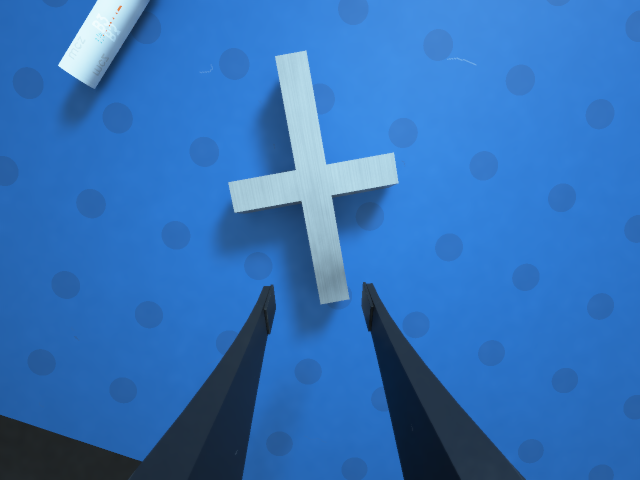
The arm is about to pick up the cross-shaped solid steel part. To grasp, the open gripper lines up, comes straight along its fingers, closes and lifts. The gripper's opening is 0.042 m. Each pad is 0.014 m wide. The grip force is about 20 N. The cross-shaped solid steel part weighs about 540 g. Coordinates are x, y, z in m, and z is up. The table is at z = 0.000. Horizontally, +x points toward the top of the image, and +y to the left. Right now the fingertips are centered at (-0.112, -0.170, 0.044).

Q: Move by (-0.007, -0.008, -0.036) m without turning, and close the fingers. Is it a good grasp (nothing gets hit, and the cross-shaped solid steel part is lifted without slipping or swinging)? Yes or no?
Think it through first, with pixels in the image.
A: Open fingertips: (298, 288) and (364, 287)
Their height above the table: 0.008 m
Way in: clear.
The fingers overlap it by 0.012 m from their tips.
Width at the pads: 0.018 m
Once gripped, the pads press on it about 5° from head-on.
Weight: about 540 g
Center of mass: (313, 185)
That's more twist than the pads can resist.
Answer: No

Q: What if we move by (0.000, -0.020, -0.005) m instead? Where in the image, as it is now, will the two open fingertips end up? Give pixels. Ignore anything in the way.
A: (317, 292) and (399, 290)
